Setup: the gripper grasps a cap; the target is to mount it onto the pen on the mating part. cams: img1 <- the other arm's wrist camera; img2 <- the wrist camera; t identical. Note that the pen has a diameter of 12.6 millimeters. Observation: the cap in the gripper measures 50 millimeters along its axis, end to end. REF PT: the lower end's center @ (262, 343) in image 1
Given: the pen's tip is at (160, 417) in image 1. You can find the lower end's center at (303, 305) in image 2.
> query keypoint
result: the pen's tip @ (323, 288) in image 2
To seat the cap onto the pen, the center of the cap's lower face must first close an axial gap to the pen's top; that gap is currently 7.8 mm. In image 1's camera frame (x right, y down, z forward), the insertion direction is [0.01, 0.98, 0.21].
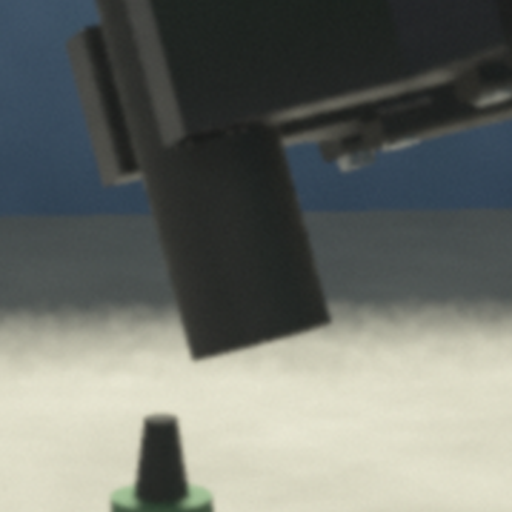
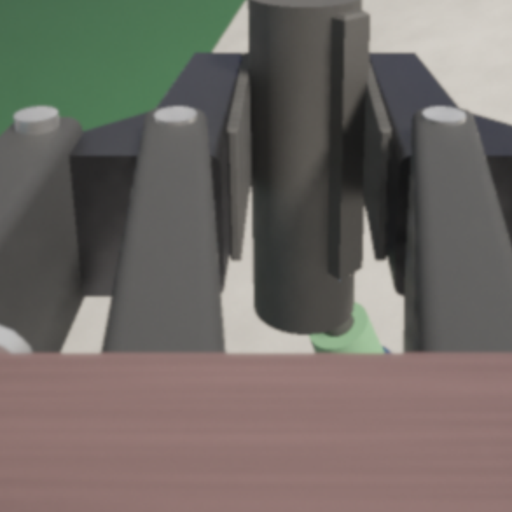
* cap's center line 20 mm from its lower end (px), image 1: (214, 167)
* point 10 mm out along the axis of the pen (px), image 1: (159, 328)
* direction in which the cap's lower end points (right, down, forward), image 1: [0.26, 0.97, -0.04]
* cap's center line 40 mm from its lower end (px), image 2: (304, 64)
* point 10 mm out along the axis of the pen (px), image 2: (306, 246)
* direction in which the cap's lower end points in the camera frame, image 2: [0.00, 0.95, 0.31]
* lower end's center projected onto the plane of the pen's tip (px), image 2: (317, 339)
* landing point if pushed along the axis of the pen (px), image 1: (262, 412)

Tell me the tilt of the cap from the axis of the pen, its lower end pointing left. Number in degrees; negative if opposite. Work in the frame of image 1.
-14.7

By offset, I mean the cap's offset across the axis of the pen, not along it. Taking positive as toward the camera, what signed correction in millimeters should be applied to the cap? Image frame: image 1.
+2 mm

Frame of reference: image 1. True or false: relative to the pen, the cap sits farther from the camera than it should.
True

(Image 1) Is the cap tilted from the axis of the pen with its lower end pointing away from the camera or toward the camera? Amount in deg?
toward, 13.9 degrees
